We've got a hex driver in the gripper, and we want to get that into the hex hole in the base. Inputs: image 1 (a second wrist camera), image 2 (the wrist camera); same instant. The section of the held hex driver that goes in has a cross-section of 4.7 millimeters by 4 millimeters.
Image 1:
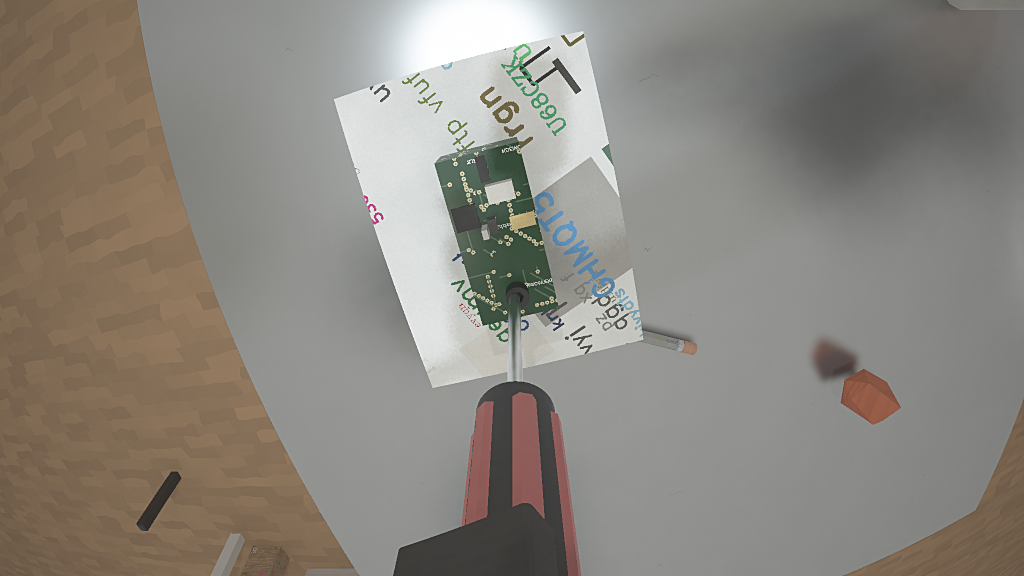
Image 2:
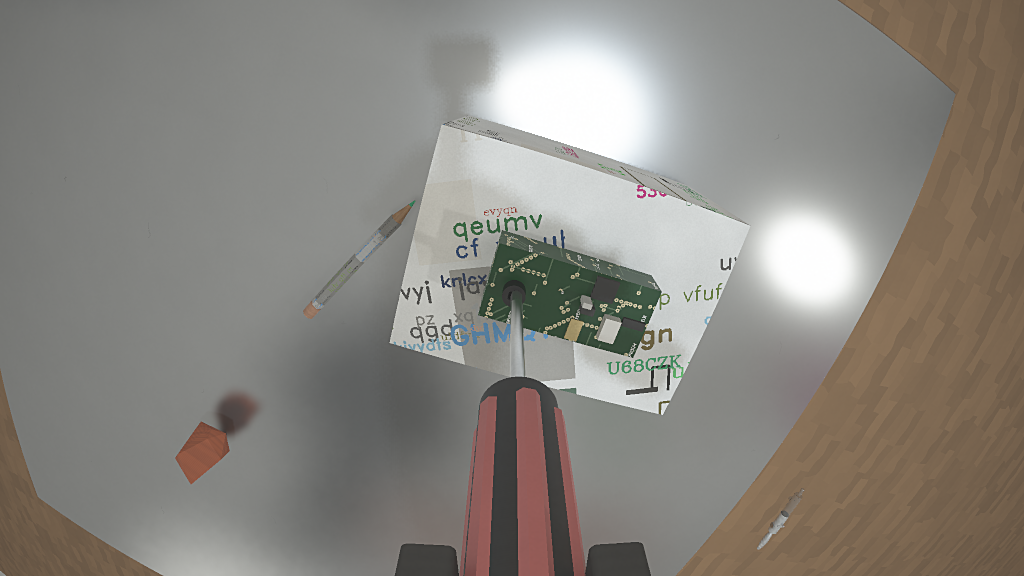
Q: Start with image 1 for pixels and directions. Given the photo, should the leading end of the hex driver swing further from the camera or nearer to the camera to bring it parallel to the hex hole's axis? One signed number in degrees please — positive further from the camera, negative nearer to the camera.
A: -1
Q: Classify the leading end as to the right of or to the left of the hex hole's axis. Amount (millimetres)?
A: 1.4 mm left
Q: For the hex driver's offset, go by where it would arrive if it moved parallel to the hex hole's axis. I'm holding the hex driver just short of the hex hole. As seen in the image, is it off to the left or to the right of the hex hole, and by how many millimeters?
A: To the left, 1.4 mm
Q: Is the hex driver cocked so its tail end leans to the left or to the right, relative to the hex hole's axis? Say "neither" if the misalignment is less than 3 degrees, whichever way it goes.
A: neither
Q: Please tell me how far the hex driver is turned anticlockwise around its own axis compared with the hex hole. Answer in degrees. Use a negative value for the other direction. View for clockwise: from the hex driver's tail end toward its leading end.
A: -4
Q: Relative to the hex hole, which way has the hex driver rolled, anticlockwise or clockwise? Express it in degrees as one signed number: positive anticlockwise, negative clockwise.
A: -4
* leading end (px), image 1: (514, 298)
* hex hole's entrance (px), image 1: (517, 298)
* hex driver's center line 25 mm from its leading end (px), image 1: (514, 324)
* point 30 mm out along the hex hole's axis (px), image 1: (520, 331)
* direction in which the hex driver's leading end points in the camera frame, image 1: [0.00, -0.36, 0.93]
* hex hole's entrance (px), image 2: (513, 296)
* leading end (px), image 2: (516, 294)
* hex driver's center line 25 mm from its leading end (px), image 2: (516, 320)
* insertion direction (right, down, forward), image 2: [0.03, -0.37, 0.93]
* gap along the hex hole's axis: 0.6 mm
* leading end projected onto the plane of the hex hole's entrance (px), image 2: (516, 294)
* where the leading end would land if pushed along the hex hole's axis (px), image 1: (514, 297)
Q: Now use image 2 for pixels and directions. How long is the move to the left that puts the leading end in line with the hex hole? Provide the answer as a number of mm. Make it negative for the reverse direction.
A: 0.9
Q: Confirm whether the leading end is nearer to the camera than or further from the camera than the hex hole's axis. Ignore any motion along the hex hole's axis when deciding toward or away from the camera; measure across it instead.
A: nearer
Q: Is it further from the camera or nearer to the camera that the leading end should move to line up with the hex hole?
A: further
